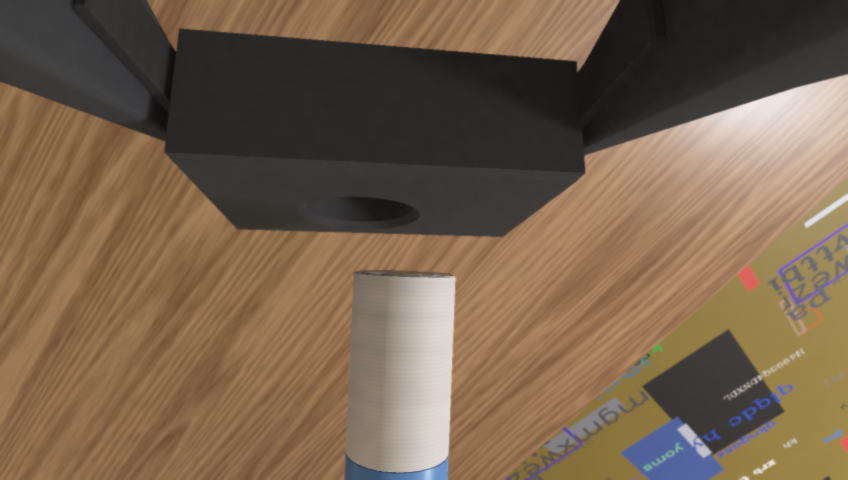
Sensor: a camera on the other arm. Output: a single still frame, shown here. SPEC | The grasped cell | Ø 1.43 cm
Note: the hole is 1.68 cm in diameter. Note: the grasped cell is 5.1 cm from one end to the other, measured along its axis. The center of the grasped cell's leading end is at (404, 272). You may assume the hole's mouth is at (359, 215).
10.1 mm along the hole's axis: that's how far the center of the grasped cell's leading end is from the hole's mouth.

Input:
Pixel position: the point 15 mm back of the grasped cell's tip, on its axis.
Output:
(400, 379)
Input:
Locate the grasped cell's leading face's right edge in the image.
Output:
(454, 273)
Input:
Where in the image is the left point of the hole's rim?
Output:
(305, 213)
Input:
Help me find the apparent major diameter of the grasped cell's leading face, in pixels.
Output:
101
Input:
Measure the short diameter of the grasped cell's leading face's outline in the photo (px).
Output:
4
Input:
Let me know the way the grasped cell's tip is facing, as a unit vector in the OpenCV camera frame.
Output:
[0.04, -1.00, 0.03]
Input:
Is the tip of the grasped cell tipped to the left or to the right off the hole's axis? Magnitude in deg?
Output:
1.7° right
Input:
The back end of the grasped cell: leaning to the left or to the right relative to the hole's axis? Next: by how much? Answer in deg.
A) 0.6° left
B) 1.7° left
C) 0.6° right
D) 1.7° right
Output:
B
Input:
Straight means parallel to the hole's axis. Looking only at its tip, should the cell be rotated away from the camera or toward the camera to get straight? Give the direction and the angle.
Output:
Away from the camera, 10.9°
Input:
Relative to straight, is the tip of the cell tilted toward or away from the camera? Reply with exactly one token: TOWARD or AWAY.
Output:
TOWARD
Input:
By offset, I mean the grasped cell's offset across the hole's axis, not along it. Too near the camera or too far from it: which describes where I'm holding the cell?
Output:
Too near the camera.
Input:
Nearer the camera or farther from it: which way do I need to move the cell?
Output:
Farther from it.
